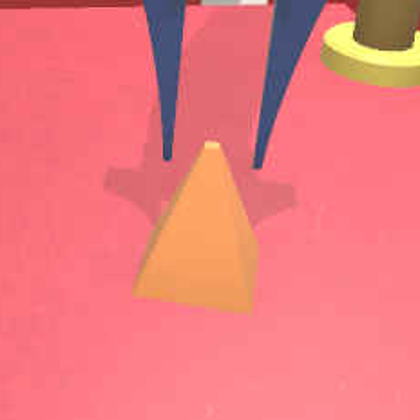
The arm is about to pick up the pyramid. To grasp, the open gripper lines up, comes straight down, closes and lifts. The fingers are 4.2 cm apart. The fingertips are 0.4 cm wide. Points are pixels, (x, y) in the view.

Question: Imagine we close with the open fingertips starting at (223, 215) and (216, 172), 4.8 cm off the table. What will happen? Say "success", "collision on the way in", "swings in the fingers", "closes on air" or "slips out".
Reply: success
